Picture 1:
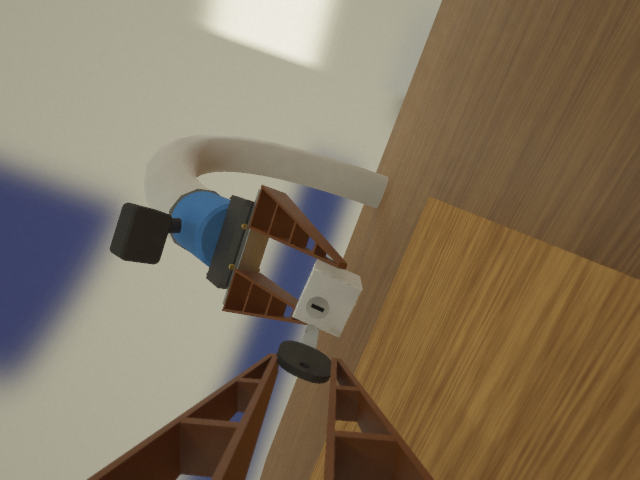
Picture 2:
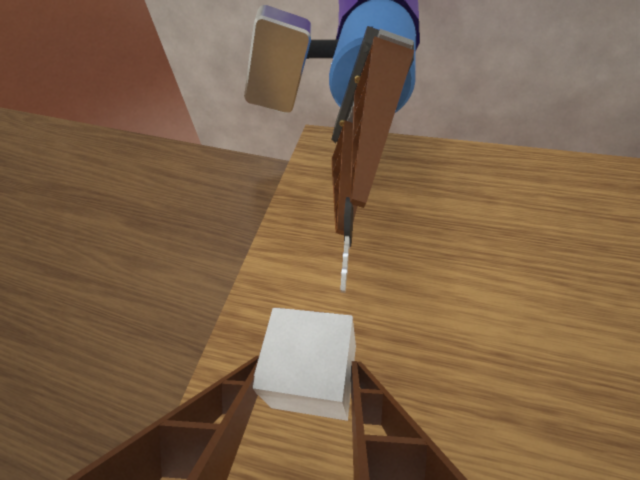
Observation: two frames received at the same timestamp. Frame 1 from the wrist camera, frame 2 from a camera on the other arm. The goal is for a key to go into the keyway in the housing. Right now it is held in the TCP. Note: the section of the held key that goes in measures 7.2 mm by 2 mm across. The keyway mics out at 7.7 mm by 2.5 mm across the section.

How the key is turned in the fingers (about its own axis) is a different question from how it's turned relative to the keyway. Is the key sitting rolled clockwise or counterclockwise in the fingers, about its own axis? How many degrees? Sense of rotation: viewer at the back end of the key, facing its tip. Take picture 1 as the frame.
Clockwise, 20°
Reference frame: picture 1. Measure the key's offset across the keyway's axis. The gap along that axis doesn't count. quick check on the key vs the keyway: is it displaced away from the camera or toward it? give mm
away from the camera, 5 mm
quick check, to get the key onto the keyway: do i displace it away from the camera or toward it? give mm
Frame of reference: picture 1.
toward the camera, 5 mm
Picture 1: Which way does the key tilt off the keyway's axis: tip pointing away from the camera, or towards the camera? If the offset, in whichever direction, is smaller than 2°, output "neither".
Away
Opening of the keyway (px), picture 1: (317, 307)
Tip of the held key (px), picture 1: (312, 326)
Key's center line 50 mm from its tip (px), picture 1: (301, 373)
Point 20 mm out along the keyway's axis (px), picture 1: (314, 321)
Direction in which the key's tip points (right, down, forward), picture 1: [0.05, -0.10, 0.99]
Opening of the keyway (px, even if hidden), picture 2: (326, 324)
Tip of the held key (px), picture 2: (342, 291)
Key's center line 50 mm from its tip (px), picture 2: (350, 206)
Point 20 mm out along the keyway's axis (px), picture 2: (333, 282)
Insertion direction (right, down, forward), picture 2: [-0.17, 0.79, -0.59]
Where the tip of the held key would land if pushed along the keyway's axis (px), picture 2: (337, 325)
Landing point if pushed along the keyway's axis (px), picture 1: (314, 315)
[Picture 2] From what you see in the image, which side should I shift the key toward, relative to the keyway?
The left
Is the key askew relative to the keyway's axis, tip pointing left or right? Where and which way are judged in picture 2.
Right
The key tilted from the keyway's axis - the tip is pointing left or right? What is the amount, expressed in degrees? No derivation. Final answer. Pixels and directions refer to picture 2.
Right, 3°
